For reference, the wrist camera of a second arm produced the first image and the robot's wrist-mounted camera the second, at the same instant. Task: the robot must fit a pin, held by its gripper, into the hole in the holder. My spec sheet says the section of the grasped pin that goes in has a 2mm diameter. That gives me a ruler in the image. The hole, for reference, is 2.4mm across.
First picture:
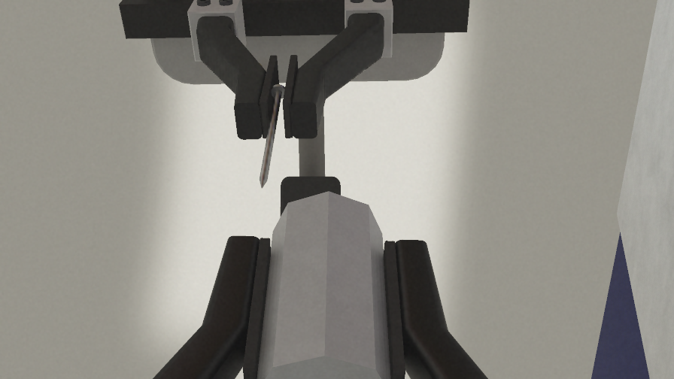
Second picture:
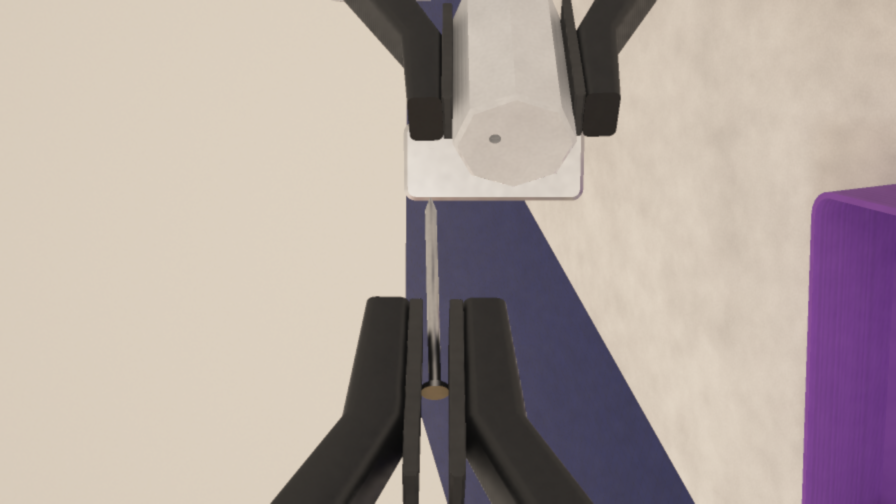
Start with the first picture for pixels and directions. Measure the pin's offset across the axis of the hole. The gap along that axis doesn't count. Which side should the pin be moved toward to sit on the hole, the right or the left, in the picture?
right
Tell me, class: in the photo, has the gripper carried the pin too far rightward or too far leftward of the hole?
It has carried it too far leftward.
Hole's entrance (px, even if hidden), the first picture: (310, 235)
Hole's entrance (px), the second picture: (495, 138)
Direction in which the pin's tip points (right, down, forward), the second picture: [-0.03, -0.78, 0.62]
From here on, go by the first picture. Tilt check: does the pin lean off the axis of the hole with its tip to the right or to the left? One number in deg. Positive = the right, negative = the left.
-1
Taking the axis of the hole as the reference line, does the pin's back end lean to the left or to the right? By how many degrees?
Right, 1 degree
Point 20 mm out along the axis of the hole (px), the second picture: (498, 212)
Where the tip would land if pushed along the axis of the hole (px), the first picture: (255, 232)
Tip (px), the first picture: (261, 188)
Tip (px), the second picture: (430, 198)
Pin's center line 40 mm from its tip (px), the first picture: (278, 92)
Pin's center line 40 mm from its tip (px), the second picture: (434, 387)
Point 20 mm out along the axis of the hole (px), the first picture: (313, 178)
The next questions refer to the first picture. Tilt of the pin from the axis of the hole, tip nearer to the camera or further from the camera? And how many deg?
Further, 3 degrees
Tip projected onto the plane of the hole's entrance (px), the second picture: (431, 141)
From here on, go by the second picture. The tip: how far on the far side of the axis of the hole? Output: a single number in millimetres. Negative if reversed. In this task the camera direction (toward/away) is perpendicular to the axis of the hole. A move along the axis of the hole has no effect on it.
0.5
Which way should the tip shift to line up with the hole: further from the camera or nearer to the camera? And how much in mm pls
Nearer, 0.5 mm
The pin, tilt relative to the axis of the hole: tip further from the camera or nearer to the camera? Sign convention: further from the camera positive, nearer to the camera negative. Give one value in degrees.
-3
